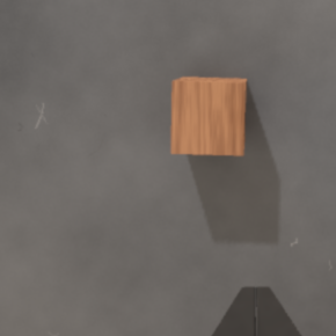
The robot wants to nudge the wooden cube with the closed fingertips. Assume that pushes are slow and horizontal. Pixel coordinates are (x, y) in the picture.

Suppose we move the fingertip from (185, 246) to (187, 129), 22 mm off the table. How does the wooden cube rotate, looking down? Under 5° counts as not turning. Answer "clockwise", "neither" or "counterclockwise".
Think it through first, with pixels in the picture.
In the picture, it goes mostly up.
The center of mass is at (211, 113).
The push's line passes left of the center of mass.
Pushing up, left of the center of mass, turns it clockwise.
Answer: clockwise
